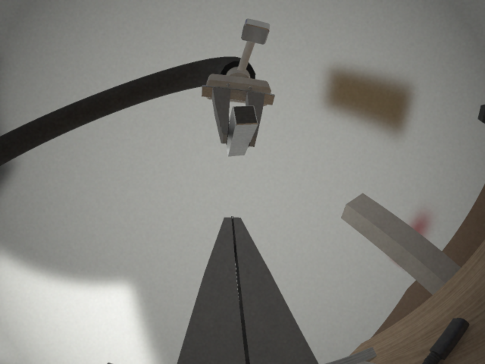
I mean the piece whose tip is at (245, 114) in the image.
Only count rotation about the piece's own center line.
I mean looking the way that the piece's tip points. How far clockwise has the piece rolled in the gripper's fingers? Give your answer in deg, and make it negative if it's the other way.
+12.0

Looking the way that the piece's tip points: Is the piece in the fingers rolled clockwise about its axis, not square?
Yes

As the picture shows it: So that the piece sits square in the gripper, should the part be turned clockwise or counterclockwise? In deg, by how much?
Clockwise, 12.0°

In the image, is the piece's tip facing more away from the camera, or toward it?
Toward
